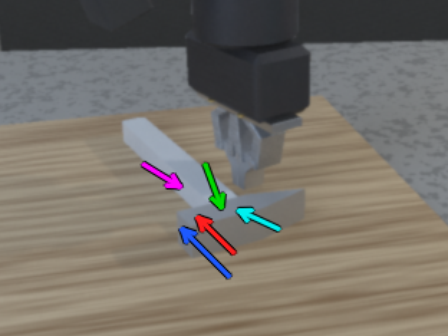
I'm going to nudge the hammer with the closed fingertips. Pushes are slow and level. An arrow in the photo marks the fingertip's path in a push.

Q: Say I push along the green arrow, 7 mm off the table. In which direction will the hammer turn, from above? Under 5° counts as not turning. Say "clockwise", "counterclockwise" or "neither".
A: counterclockwise
